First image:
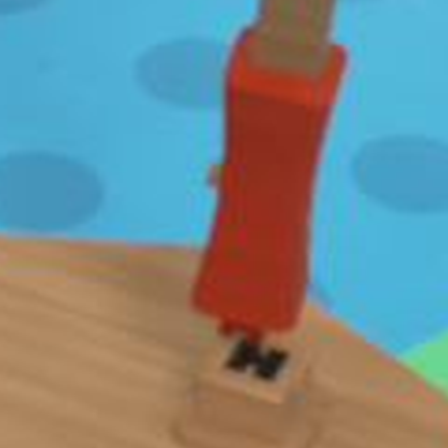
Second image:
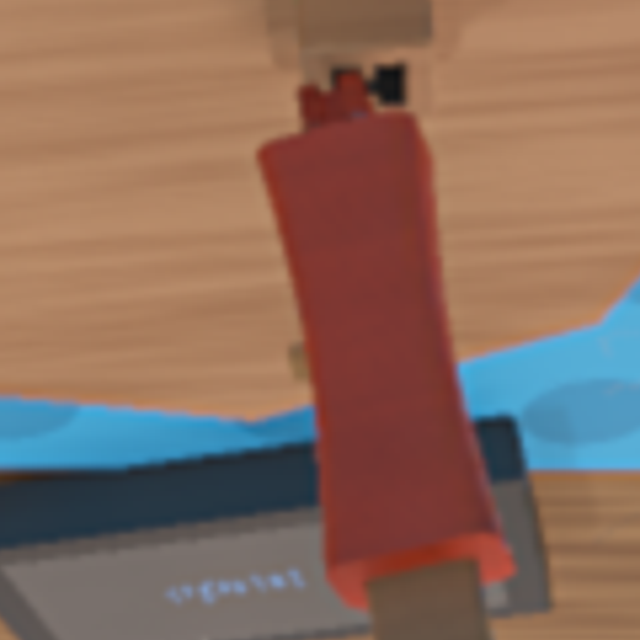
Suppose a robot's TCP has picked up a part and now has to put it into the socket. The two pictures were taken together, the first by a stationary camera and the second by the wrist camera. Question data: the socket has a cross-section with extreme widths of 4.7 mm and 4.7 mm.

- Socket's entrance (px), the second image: (369, 87)
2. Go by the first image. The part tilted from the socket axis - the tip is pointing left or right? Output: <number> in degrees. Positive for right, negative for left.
-3
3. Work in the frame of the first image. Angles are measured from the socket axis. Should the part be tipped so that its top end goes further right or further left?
left
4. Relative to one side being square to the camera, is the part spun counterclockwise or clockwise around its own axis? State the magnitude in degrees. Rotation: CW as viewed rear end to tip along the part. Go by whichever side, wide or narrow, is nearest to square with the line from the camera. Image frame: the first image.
Unclear from this view: probably between 24° clockwise and 7° counterclockwise. I'd look again from closer, or from another side.
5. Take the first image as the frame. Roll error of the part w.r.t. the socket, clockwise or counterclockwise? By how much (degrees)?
Unclear from this view: somewhere between 2° clockwise and 29° counterclockwise. A closer look or another angle would help.
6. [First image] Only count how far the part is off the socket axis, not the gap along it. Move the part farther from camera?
No
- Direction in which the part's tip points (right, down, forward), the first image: [-0.11, 0.80, 0.59]
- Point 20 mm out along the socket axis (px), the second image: (394, 366)
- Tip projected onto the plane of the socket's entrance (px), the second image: (332, 72)
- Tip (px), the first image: (244, 326)
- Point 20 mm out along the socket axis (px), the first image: (272, 183)
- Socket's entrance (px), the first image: (257, 360)
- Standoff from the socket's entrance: 1.7 mm
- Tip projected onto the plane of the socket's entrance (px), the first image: (243, 340)
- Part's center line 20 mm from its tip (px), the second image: (387, 386)
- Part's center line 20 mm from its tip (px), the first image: (270, 164)
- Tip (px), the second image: (334, 94)
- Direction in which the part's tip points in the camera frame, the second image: [-0.17, -0.93, 0.33]
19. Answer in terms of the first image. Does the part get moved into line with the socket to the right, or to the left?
right
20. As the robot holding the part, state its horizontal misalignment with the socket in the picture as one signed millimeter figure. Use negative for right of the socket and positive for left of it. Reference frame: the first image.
+1.4 mm
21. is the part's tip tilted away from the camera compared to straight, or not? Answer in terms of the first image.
yes
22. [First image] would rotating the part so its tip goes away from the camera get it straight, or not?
no
